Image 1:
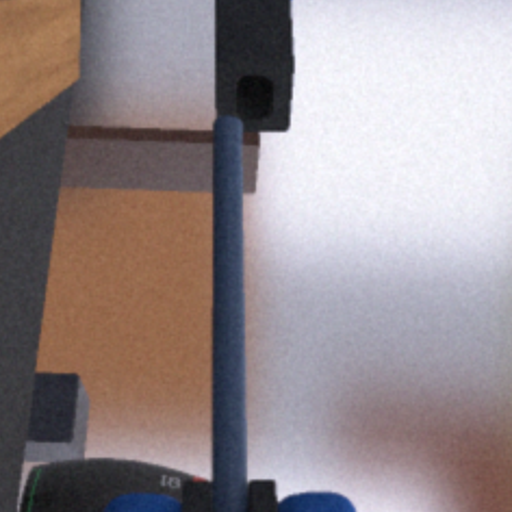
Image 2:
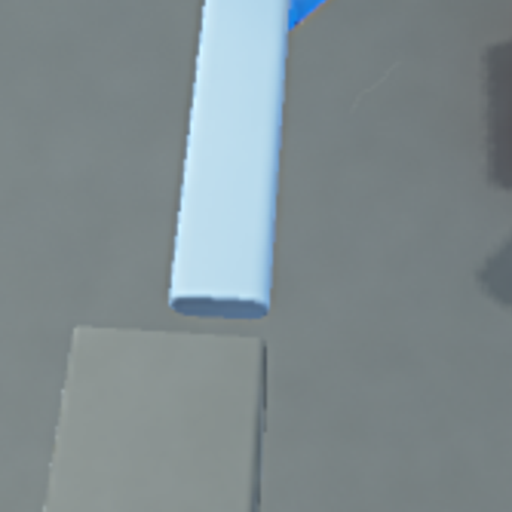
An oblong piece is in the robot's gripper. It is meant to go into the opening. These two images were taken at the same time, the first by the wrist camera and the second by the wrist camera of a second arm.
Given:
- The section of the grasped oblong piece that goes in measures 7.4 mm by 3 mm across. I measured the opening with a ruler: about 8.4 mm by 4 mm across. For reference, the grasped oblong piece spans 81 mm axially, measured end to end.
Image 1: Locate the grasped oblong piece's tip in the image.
[227, 135]
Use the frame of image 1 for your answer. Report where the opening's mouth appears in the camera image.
[253, 98]
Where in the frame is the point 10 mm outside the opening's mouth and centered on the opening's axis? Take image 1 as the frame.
[255, 174]
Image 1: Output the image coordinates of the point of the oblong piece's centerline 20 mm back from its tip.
[228, 312]
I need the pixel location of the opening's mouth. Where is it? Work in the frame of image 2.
[171, 364]
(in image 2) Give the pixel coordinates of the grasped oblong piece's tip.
[218, 308]
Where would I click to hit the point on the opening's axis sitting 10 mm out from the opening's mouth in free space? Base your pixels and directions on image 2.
[185, 246]
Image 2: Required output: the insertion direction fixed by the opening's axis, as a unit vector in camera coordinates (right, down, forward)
[-0.13, 0.77, -0.63]
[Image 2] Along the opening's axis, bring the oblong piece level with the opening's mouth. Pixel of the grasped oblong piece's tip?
[211, 388]
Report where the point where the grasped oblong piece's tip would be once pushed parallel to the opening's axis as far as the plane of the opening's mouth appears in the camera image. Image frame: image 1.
[227, 84]
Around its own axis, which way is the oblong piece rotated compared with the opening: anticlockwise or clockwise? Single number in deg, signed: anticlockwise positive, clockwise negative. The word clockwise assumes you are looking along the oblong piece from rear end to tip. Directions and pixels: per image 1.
-0.1
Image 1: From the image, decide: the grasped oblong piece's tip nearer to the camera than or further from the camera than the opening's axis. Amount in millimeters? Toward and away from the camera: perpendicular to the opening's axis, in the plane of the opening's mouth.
Nearer, 2.7 mm
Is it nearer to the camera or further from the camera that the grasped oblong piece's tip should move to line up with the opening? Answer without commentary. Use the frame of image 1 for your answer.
Further
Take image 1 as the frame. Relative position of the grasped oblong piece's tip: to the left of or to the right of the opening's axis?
Left
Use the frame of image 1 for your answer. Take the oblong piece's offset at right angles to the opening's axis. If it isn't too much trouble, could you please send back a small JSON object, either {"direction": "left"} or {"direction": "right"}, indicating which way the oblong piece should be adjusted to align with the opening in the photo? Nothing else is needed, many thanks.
{"direction": "right"}
